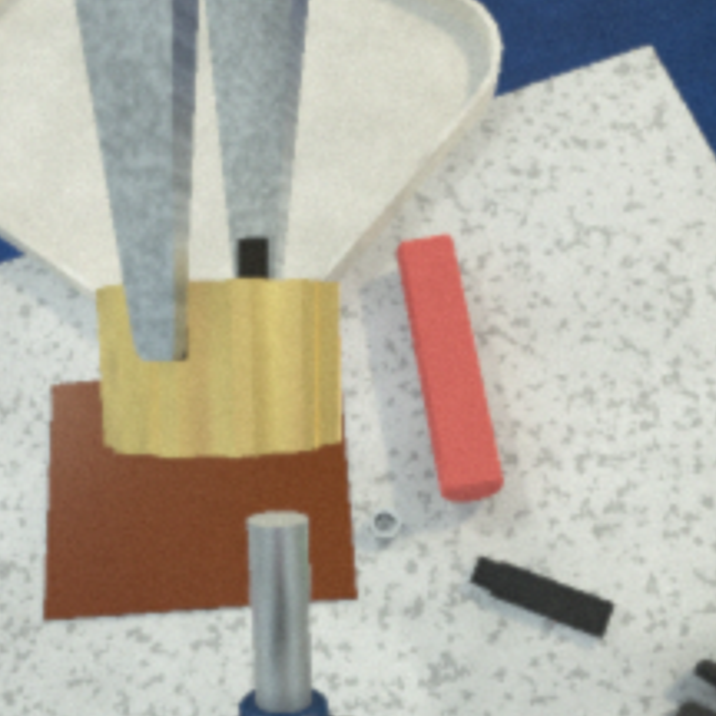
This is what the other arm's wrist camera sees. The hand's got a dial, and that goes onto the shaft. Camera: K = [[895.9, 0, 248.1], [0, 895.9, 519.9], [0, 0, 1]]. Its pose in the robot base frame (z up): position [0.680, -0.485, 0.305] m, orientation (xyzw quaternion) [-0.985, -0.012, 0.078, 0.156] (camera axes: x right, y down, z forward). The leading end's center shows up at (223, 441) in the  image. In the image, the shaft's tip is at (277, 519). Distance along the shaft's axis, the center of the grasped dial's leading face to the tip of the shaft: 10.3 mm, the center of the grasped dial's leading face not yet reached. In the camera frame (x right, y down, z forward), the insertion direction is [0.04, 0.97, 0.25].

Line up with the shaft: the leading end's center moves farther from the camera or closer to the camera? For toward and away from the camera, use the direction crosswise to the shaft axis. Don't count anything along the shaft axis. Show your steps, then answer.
Leading end at (223, 441), shaft at (277, 519)
Gap along the axis ≈ 10.3 mm
Pushed straight on, it lands at (226, 512)
Its miss has a component of 8.5 px farther from the camera
Scale that way ≈ 1.76 px/mm
Offset = 8.5 / 1.76 = 4.8 mm
=> closer
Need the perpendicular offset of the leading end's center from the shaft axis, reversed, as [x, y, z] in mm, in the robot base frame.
[7.8, -2.0, 3.0]
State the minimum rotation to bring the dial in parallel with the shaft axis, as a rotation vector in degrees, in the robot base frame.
[3, 0, 0]
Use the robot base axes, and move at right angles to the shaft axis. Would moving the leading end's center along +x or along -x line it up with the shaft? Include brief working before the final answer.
Move right ≈ 7.1 mm, along [0.99, 0.09, -0.13]
Move farther from the camera ≈ -4.8 mm, along [-0.16, 0.53, -0.83]
x: 7.1 × 0.99 + -4.8 × -0.16 = 7.8 mm
=> +x
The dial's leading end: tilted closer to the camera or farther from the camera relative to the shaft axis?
closer
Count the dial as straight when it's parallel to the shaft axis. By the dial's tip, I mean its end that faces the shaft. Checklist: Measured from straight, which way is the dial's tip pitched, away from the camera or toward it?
The tip is pitched 3° toward the camera.
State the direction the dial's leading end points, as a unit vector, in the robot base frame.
[-0.01, -0.87, -0.50]
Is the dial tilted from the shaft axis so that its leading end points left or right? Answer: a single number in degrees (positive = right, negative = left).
-1
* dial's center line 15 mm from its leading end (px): (219, 331)
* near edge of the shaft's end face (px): (278, 526)
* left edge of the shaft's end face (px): (247, 520)
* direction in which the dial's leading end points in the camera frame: [0.02, 0.98, 0.21]
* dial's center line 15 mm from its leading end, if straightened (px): (217, 331)
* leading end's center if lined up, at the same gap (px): (275, 444)
